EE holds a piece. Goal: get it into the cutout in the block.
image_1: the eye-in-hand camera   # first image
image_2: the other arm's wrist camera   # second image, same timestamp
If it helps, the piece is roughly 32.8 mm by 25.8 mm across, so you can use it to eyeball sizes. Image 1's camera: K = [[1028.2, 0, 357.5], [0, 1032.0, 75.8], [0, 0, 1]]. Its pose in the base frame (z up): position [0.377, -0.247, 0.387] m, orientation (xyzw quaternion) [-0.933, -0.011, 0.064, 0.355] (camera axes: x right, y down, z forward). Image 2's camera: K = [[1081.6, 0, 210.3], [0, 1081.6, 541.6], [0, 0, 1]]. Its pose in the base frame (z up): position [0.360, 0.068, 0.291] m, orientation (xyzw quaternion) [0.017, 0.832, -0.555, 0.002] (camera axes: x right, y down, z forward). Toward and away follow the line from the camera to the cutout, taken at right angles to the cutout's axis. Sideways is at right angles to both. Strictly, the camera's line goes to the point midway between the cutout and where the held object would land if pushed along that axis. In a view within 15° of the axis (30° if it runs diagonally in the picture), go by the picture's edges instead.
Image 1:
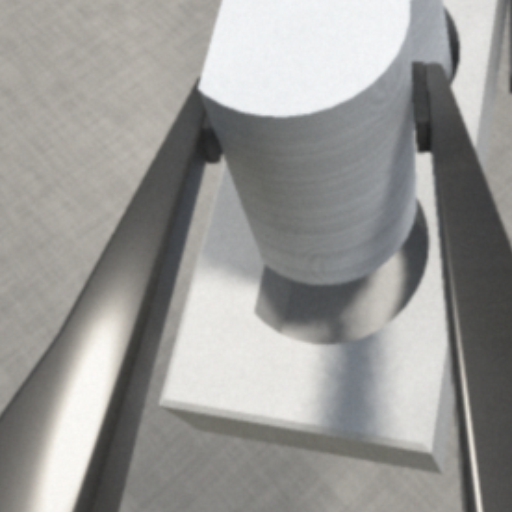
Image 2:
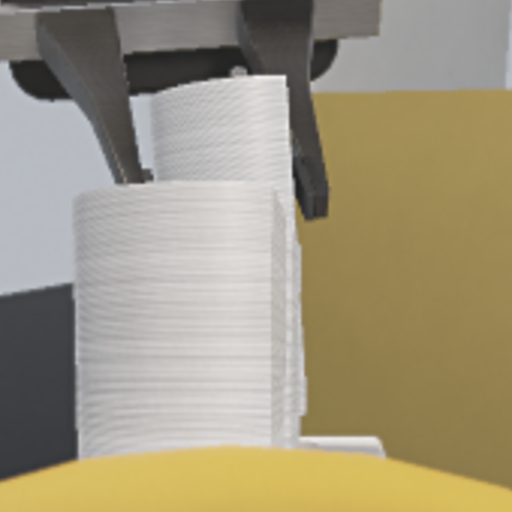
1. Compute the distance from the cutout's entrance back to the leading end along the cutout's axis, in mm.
7.9 mm
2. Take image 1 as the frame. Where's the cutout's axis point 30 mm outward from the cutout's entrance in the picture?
[298, 183]
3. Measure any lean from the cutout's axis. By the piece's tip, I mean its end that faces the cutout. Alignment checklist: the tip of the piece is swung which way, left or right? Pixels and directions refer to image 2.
right
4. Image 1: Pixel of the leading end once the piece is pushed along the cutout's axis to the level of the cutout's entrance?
[334, 214]
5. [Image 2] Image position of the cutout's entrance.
[259, 447]
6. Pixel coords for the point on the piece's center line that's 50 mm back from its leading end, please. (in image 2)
[239, 142]
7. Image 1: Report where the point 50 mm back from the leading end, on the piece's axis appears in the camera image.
[295, 46]
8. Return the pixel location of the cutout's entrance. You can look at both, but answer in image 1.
[330, 244]
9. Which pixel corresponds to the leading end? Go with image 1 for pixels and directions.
[327, 199]
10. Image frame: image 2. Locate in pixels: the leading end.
[258, 409]
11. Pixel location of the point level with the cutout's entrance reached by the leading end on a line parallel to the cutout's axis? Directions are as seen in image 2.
[258, 449]
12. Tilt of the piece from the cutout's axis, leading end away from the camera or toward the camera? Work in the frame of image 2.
Away
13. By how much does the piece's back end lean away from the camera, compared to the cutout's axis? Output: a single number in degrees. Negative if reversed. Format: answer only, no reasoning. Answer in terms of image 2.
-4
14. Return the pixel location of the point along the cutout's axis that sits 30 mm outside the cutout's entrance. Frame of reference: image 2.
[260, 296]
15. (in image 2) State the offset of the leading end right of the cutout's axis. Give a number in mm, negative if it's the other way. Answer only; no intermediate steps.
-0.2
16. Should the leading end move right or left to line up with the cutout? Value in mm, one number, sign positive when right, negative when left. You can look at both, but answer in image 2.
0.2
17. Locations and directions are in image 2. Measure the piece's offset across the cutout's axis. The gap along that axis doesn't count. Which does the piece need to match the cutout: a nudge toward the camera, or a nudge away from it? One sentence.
It needs a nudge away from the camera.
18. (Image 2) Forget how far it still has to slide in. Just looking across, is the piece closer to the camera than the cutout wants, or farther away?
closer
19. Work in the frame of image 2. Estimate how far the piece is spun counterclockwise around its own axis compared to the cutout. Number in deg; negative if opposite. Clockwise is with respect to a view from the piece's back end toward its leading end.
2
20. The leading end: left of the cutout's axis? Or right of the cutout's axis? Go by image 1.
Right
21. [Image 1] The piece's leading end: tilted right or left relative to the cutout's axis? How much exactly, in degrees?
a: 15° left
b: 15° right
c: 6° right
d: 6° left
d
